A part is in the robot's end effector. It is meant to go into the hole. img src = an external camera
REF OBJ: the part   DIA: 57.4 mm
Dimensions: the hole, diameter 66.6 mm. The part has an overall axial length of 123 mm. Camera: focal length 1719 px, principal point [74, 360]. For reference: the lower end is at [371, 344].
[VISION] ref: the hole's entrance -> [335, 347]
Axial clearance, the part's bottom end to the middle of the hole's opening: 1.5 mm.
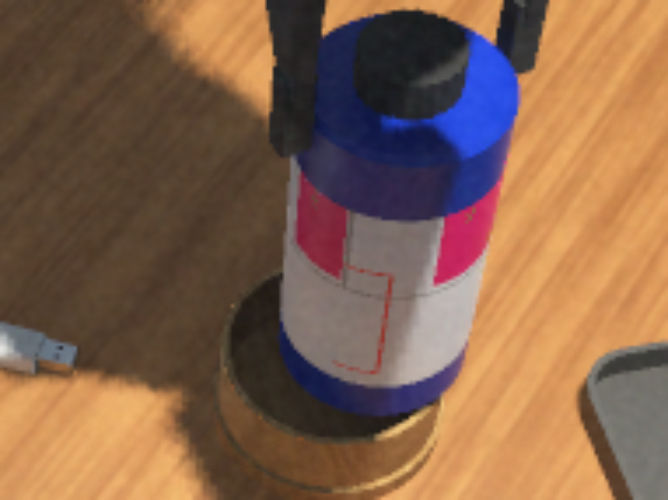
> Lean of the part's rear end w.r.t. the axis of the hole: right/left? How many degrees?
Left, 1.8°

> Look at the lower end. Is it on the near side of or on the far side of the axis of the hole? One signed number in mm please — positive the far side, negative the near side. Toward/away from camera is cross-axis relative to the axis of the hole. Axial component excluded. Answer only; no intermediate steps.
2.7

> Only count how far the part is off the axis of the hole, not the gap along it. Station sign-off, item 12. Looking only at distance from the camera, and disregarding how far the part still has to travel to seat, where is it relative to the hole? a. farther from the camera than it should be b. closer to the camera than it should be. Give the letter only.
a

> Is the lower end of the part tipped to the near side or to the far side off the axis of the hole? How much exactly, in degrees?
Near side, 2.3°

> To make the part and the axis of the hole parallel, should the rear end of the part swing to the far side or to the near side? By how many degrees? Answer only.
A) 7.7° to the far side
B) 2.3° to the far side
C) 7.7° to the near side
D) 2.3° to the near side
D

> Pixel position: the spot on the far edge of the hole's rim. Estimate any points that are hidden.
[350, 265]

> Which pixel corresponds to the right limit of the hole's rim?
[442, 366]

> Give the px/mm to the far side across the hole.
2.6

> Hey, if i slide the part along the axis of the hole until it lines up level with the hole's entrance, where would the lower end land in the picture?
[370, 346]
